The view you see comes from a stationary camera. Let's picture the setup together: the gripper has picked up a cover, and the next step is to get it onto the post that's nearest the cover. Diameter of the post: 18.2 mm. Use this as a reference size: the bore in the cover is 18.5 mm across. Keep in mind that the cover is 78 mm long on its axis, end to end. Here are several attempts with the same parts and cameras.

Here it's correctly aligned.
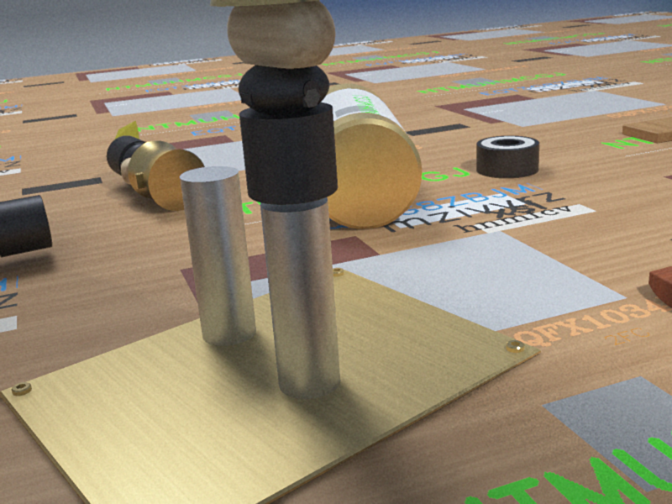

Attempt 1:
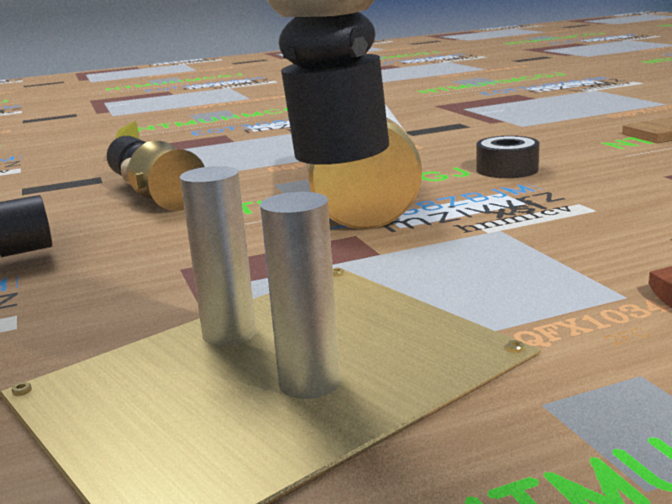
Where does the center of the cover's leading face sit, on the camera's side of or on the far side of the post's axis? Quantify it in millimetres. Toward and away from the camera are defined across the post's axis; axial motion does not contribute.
camera's side, 7.9 mm

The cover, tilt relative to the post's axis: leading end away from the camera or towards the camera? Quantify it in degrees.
away, 1°

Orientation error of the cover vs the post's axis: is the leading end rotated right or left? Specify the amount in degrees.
right, 4°

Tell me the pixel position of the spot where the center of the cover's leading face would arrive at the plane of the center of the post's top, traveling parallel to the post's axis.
(345, 206)

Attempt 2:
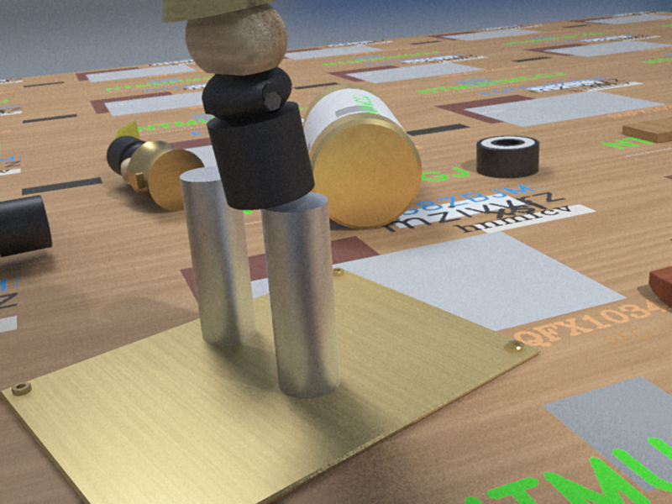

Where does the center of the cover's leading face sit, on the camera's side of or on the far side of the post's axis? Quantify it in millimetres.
far side, 0.8 mm

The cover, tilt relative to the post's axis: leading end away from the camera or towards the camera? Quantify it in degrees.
away, 1°

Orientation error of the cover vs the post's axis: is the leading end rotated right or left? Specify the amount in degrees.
right, 7°

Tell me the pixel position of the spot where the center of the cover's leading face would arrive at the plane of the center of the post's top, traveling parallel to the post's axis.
(272, 202)

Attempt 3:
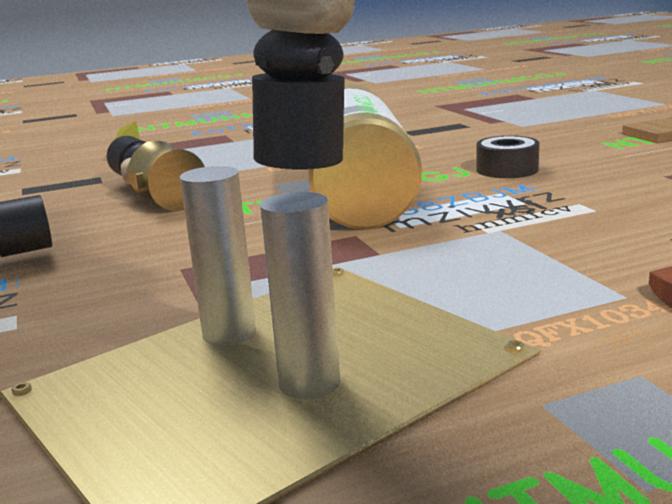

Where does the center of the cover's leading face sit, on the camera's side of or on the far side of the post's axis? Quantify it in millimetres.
far side, 4.9 mm

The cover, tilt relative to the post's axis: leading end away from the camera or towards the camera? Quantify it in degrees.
towards, 1°

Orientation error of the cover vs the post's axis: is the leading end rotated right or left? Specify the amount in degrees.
left, 5°

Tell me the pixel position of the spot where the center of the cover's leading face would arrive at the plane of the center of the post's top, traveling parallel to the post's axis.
(301, 195)

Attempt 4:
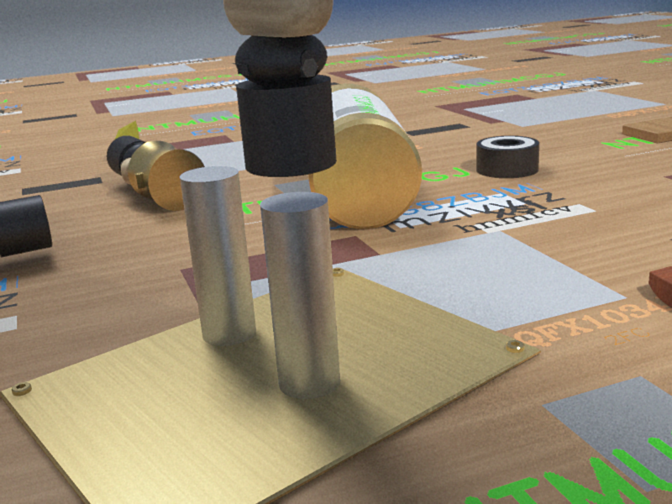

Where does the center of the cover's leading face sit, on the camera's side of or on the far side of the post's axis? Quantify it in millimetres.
0.0 mm

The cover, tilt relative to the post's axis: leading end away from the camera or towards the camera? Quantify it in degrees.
0°

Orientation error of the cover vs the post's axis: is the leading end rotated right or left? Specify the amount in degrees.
0°

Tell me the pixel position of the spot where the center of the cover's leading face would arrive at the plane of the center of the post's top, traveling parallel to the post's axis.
(294, 201)

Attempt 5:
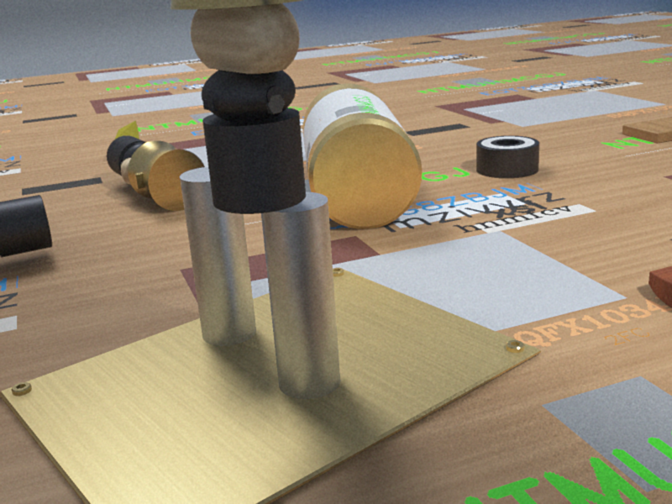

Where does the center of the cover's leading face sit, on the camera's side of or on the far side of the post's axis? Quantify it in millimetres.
camera's side, 5.7 mm

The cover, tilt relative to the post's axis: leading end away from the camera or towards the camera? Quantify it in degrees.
0°

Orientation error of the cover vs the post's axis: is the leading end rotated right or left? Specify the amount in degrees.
0°

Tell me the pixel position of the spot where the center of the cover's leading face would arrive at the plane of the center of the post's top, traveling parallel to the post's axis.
(261, 211)
